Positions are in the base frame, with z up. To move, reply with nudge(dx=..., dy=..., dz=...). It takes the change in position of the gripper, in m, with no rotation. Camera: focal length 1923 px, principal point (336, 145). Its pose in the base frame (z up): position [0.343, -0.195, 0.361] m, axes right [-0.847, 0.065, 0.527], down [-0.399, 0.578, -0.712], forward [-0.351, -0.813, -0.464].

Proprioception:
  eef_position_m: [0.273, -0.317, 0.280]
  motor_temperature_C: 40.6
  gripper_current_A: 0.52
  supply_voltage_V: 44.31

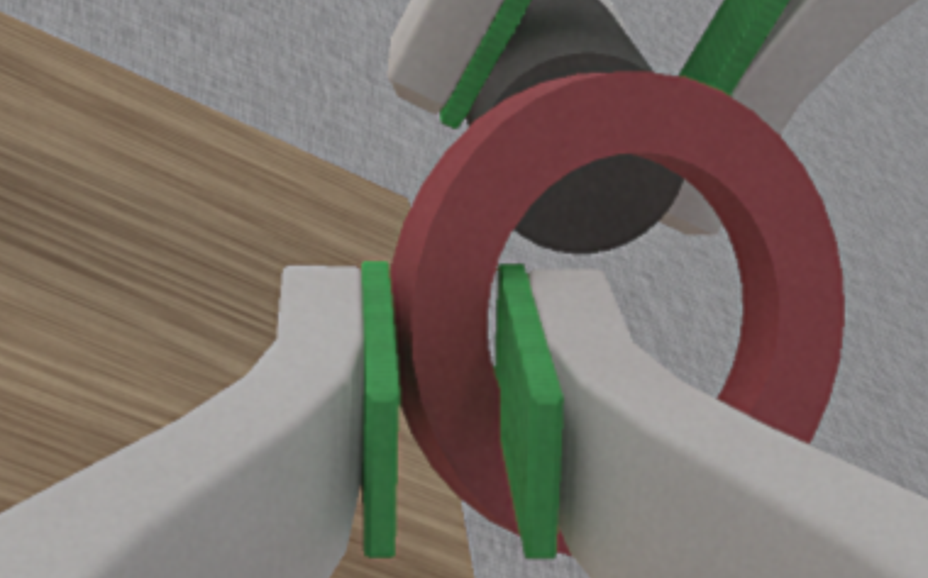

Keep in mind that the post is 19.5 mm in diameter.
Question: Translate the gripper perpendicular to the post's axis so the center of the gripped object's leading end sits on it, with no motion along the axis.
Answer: nudge(dx=0.004, dy=-0.003, dz=0.007)

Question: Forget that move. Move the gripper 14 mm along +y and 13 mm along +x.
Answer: nudge(dx=0.013, dy=0.014, dz=0.000)
